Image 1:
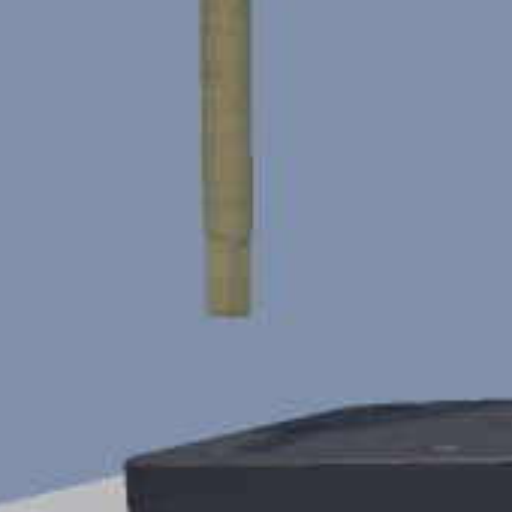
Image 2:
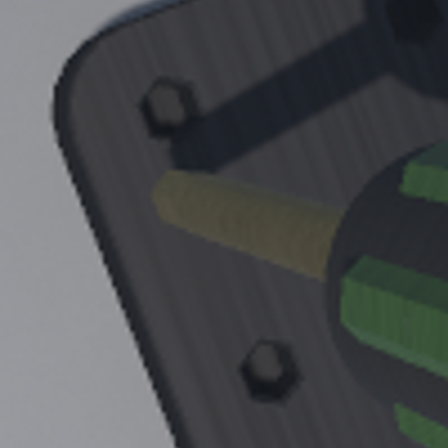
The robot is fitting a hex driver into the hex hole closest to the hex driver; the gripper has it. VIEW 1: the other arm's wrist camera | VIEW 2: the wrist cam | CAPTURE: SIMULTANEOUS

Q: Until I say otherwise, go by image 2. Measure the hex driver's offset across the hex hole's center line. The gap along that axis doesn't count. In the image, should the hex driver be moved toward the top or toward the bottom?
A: Top
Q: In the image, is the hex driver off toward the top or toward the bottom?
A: Bottom
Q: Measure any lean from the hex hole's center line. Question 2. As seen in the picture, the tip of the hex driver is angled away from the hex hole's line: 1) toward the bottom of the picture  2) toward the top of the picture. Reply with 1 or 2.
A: 2
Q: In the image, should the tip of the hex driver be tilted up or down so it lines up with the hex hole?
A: down
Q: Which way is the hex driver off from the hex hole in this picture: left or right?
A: left
